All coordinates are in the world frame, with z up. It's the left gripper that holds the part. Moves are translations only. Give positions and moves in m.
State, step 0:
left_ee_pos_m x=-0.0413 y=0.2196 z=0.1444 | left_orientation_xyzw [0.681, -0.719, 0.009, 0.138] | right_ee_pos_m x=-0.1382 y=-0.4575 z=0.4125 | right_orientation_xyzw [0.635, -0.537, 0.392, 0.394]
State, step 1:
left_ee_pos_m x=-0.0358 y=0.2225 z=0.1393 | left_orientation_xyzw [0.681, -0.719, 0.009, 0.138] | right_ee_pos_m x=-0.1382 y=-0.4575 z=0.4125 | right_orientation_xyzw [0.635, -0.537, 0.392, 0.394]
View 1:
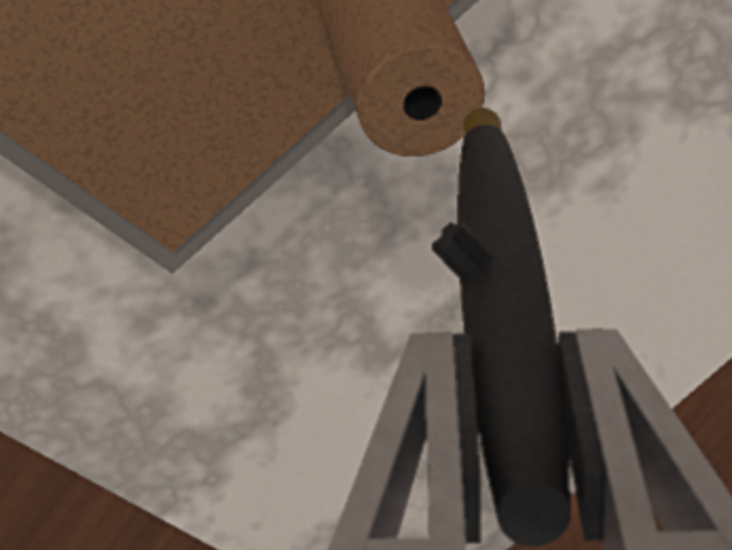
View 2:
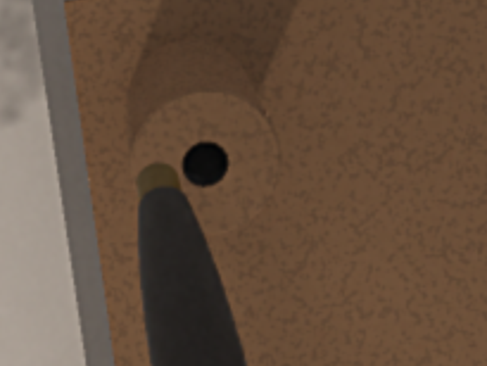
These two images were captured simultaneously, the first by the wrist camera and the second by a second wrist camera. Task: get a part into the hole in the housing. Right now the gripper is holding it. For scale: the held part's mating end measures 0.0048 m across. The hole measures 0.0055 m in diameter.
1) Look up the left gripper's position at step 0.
x=-0.0413 y=0.2196 z=0.1444

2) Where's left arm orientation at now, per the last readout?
[0.681, -0.719, 0.009, 0.138]

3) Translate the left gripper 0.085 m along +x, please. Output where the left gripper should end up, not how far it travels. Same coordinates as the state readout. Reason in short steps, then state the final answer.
Now at x=-0.0358 y=0.2225 z=0.1393
Move by x=0.0850 y=0.0000 z=0.0000
x: -0.0358 + 0.0850 = 0.0492
y: 0.2225 + 0.0000 = 0.2225
z: 0.1393 + 0.0000 = 0.1393
Final answer: x=0.0492 y=0.2225 z=0.1393
